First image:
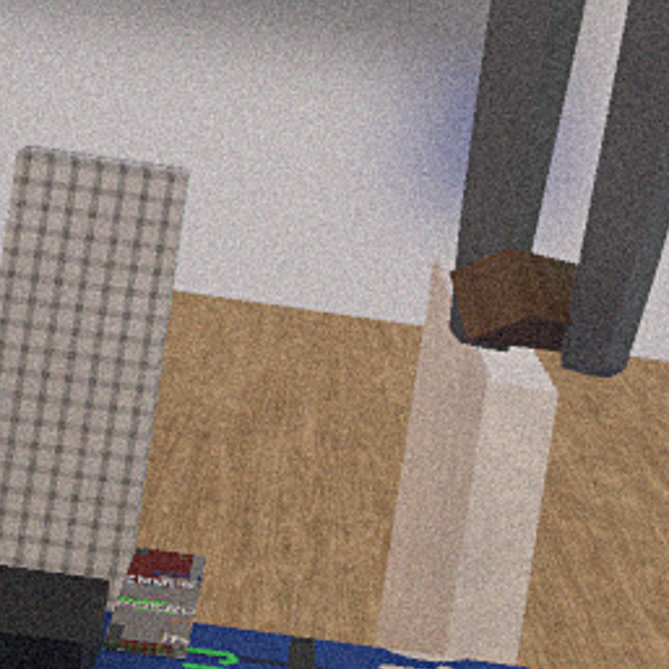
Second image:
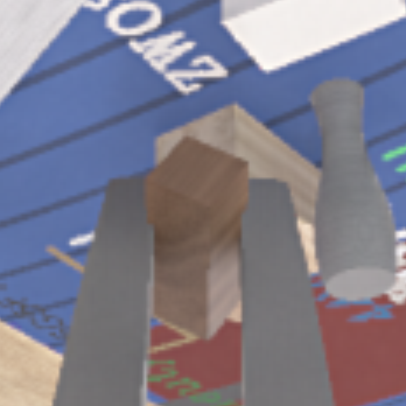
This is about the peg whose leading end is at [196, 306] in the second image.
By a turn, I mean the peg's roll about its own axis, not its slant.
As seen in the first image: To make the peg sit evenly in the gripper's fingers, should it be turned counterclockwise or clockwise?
clockwise
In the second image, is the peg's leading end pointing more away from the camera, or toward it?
away
